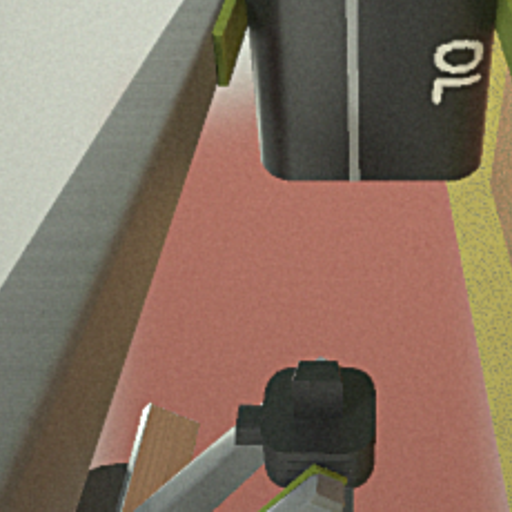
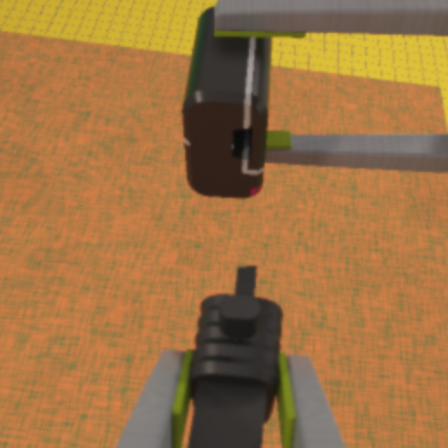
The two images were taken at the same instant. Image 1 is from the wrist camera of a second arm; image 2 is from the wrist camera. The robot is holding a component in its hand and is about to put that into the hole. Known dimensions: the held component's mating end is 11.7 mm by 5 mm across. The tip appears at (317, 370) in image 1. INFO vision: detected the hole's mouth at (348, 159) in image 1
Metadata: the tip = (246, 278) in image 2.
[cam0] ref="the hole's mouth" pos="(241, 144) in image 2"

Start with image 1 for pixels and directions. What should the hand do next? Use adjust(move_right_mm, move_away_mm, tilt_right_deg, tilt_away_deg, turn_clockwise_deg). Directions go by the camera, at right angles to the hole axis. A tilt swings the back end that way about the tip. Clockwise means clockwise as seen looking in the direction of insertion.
adjust(8.5, 4.0, 1, -2, 0)
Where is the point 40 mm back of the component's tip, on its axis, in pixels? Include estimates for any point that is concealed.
(321, 456)
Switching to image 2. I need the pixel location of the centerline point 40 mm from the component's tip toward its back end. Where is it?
(229, 418)
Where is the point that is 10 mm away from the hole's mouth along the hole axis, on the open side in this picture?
(240, 165)
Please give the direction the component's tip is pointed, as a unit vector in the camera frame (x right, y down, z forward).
[0.11, -0.85, 0.51]
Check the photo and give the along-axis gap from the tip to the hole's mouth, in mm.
62 mm
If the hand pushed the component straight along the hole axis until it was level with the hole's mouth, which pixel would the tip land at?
(257, 124)
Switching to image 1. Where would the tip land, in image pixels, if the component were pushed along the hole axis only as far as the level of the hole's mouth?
(306, 176)
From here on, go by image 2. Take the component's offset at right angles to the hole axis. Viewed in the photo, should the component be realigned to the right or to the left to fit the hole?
Left
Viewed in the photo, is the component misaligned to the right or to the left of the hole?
Right
